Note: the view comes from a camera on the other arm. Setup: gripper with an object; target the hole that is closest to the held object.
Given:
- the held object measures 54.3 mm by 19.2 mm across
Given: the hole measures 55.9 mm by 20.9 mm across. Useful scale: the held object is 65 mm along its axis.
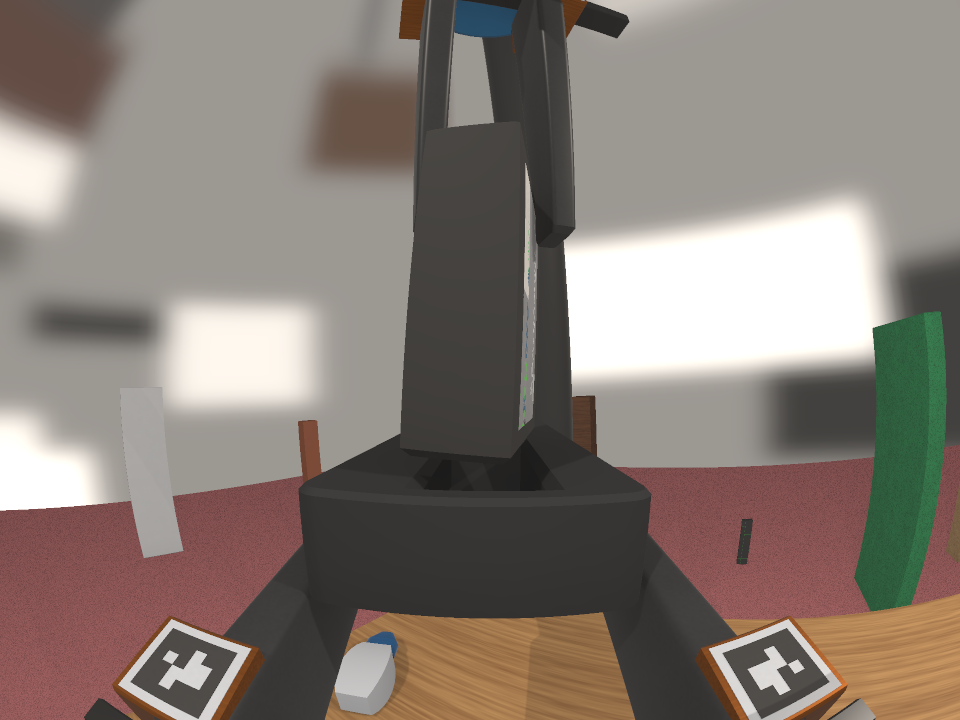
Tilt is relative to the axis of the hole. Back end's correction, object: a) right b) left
b

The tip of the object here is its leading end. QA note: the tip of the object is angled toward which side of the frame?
Left

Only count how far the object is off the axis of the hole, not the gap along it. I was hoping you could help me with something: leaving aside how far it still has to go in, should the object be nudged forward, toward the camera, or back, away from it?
forward
